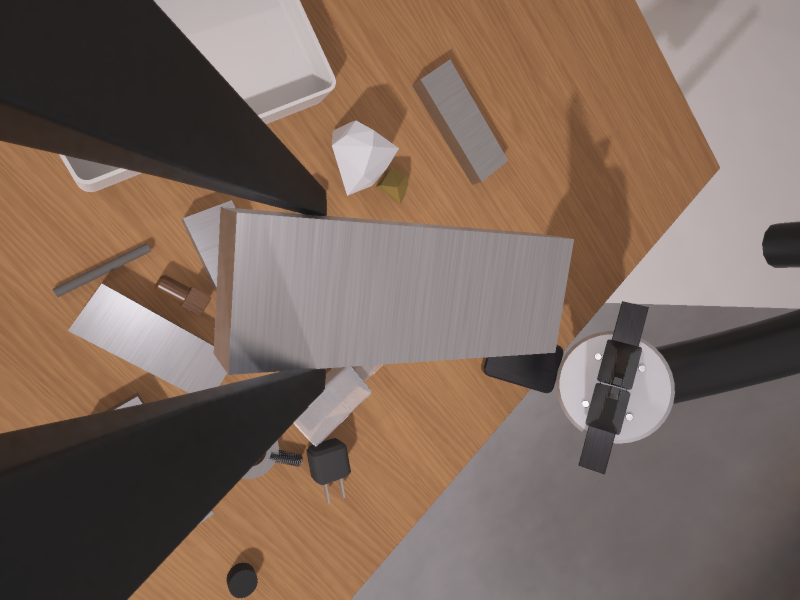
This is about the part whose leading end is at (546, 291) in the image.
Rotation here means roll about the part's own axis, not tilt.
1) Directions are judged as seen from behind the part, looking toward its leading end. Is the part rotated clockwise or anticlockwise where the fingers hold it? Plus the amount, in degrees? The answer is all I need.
11.4° clockwise
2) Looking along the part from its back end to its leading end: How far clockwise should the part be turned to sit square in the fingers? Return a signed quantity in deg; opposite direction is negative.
-11.4
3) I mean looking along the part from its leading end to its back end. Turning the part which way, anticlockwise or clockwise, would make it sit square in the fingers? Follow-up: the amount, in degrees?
11.4° clockwise
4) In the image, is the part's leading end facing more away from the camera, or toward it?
Away
